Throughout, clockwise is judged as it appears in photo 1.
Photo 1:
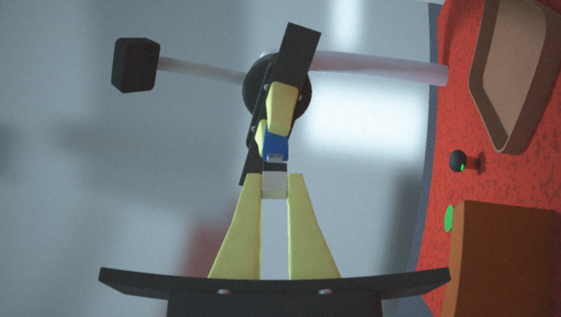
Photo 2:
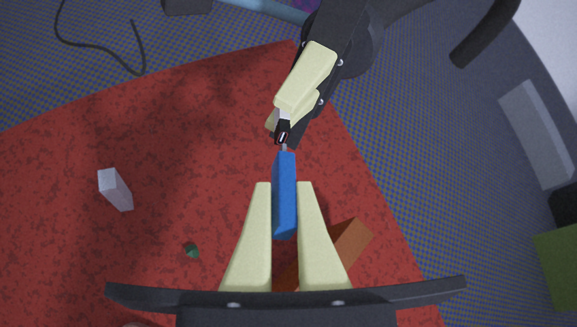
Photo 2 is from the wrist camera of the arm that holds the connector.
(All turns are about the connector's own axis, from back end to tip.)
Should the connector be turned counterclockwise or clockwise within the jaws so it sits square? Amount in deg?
clockwise, 16°

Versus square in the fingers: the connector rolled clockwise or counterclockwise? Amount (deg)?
counterclockwise, 16°
